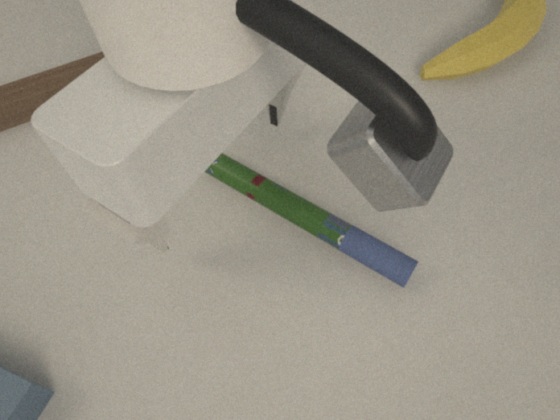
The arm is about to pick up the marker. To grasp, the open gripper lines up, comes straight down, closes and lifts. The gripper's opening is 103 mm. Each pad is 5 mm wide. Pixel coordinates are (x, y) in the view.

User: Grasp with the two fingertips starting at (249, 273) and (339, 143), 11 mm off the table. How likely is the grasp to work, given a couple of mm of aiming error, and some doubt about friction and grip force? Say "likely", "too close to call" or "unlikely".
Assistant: too close to call
